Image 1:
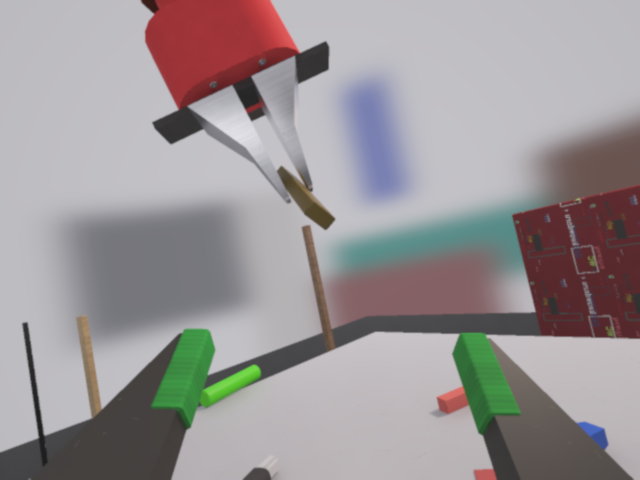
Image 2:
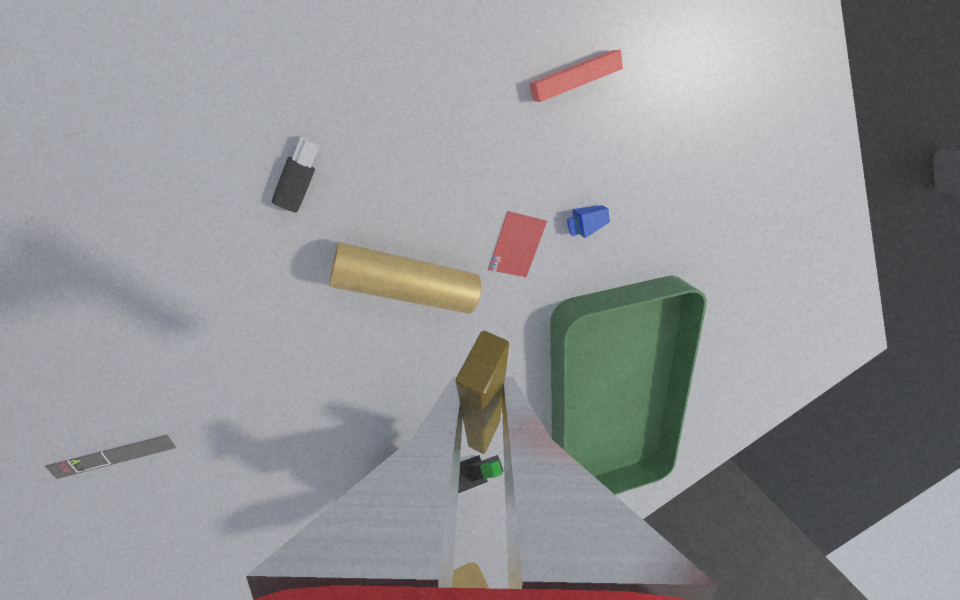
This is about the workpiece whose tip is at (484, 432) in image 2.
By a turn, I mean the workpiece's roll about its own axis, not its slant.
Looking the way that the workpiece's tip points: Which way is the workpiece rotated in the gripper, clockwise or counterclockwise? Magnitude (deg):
clockwise, 25°
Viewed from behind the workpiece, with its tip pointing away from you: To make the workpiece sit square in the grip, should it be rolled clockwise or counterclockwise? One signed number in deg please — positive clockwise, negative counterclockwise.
-25
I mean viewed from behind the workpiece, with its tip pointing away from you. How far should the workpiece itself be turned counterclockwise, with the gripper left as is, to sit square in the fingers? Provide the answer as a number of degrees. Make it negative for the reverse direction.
+25
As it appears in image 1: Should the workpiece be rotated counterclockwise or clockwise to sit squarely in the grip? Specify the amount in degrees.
clockwise, 25°
